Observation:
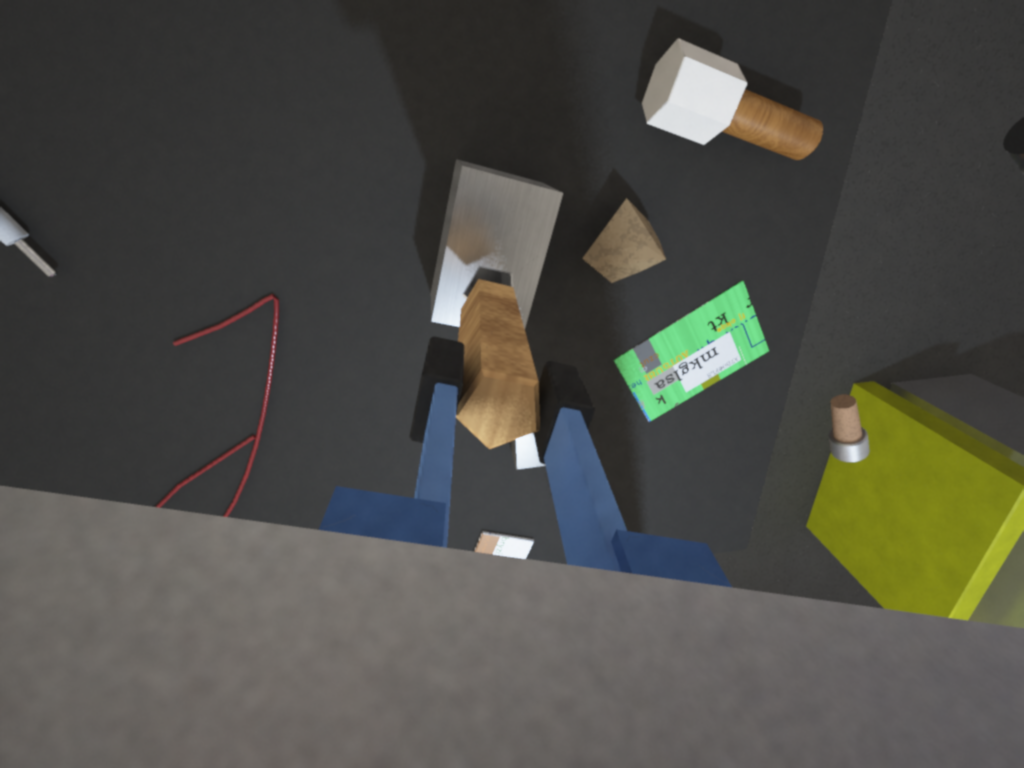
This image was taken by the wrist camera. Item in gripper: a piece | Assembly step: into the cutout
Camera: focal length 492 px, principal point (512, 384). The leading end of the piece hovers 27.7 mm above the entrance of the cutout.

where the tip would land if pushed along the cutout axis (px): (483, 285)
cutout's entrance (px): (490, 291)
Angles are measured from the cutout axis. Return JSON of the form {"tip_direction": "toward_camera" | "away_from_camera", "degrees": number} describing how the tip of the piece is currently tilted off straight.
{"tip_direction": "away_from_camera", "degrees": 3}
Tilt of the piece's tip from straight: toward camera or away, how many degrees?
Away, 3°
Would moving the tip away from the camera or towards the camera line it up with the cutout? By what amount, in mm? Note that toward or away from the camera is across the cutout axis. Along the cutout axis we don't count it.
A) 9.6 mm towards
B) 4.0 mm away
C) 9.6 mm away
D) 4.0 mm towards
B
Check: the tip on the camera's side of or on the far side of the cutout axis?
camera's side
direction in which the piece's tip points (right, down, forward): [-0.07, -0.44, 0.89]
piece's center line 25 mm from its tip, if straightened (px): (498, 328)
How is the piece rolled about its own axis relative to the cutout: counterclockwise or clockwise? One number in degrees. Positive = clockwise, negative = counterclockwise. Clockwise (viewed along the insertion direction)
0
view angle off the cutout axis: 18°
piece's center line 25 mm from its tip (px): (492, 326)
